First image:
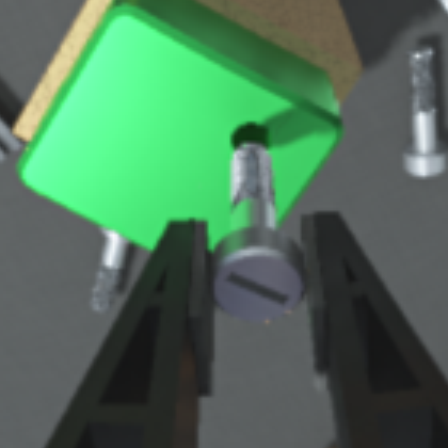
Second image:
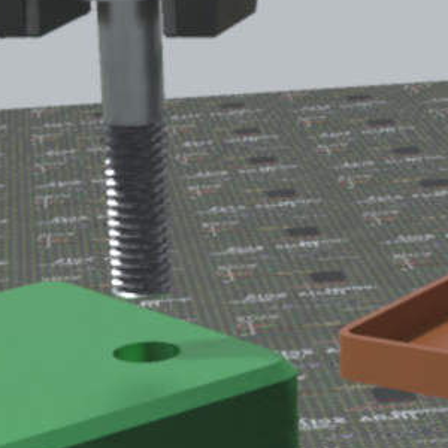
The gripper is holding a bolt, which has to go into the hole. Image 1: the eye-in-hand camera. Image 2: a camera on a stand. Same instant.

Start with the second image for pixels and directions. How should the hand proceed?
It's lined up and straight, so guide it straight in.
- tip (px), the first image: (252, 159)
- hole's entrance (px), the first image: (251, 140)
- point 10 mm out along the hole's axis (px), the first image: (252, 162)
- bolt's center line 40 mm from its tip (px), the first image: (257, 271)
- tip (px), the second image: (142, 291)
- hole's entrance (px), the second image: (147, 352)
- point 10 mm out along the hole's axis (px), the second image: (143, 276)
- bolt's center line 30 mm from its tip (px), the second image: (130, 54)
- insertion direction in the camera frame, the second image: [0.06, 0.94, 0.33]
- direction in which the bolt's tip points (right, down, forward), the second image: [0.05, 0.94, 0.33]
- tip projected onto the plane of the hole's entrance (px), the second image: (146, 352)
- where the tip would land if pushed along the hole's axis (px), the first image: (251, 141)
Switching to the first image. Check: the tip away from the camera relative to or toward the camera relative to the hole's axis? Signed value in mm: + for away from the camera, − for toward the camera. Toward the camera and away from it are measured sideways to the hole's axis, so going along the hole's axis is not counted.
+0.3
